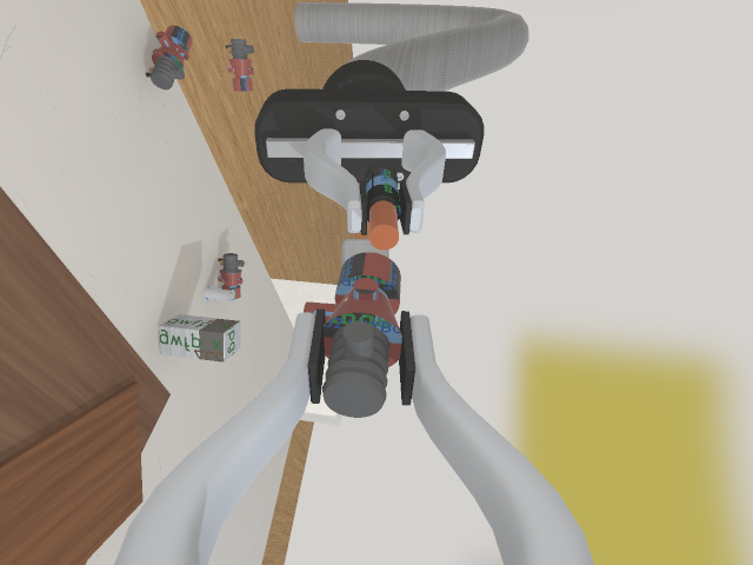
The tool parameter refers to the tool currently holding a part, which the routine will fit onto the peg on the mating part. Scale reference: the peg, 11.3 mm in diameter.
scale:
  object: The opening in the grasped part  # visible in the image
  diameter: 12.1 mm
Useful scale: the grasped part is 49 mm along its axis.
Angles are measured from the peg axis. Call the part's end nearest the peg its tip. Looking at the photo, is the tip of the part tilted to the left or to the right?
To the right.
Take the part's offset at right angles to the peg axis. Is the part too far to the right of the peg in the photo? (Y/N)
N
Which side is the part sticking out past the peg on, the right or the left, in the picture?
left
